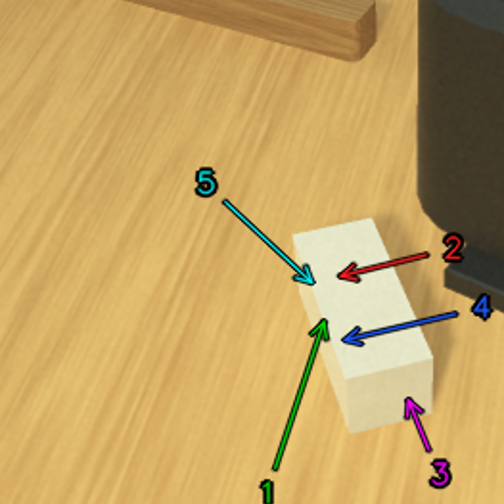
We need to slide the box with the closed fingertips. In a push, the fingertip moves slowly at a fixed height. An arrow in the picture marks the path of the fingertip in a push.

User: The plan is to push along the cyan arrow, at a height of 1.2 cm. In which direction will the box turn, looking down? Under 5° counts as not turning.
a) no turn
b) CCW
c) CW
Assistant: a
